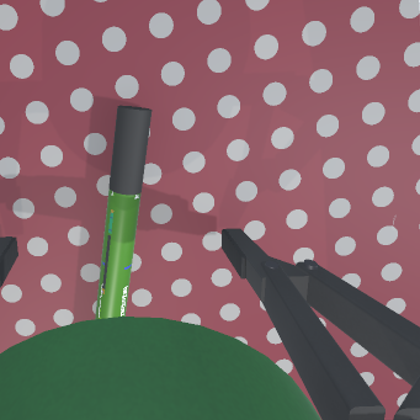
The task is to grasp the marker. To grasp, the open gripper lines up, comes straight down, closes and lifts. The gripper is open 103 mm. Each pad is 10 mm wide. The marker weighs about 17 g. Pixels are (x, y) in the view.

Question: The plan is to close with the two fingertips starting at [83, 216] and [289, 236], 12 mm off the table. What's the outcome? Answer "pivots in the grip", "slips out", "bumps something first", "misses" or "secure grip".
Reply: slips out
